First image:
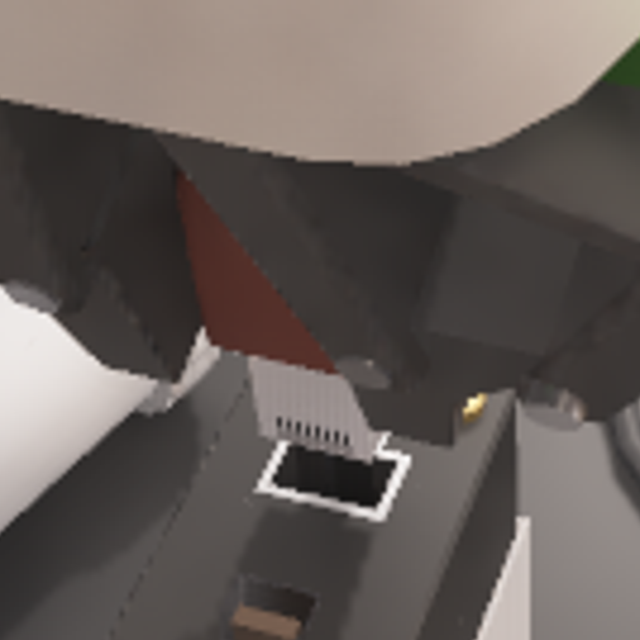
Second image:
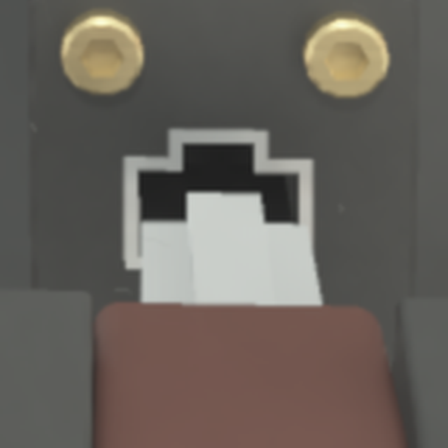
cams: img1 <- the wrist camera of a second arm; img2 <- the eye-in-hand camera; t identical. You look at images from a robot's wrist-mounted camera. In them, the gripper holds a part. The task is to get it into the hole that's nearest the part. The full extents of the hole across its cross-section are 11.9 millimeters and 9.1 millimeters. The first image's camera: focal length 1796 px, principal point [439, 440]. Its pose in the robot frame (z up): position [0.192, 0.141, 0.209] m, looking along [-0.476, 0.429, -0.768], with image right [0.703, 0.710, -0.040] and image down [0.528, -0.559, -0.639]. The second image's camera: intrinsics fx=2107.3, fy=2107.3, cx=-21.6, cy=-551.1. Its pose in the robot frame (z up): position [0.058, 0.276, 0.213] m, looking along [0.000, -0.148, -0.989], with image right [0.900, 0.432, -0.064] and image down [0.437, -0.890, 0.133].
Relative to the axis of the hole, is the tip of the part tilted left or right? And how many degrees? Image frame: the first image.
0 deg
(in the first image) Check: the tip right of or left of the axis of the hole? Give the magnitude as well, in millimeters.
0.0 mm
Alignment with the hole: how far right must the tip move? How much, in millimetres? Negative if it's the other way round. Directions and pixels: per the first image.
0.0
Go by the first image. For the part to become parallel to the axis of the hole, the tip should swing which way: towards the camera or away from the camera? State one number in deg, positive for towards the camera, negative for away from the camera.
0
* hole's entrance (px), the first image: [334, 473]
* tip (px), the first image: [328, 426]
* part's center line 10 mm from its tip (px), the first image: [319, 358]
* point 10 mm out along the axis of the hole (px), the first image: [325, 410]
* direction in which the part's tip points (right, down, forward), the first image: [0.04, 0.64, 0.77]
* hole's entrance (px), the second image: [218, 214]
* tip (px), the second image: [223, 265]
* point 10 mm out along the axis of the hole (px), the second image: [225, 285]
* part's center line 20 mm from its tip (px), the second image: [241, 435]
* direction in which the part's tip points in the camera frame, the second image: [0.06, -0.13, 0.99]
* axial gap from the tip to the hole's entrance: 7.5 mm
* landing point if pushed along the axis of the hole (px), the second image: [218, 213]
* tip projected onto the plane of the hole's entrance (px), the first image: [334, 472]
